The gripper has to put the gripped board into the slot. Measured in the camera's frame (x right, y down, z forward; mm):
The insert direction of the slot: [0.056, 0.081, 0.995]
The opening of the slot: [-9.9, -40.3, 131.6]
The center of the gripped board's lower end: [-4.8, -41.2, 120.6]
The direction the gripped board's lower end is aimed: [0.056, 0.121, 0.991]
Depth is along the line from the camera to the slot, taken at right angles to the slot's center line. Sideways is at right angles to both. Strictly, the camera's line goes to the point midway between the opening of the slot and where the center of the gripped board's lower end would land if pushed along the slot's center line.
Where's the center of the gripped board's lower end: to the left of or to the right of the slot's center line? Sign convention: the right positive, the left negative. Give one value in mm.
5.5

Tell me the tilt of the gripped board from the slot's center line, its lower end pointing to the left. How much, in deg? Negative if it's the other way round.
1

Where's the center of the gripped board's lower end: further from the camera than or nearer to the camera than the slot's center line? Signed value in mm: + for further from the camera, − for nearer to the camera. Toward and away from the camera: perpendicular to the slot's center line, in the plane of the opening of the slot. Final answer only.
-1.6

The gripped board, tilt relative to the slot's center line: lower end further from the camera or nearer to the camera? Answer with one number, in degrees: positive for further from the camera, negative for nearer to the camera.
-2
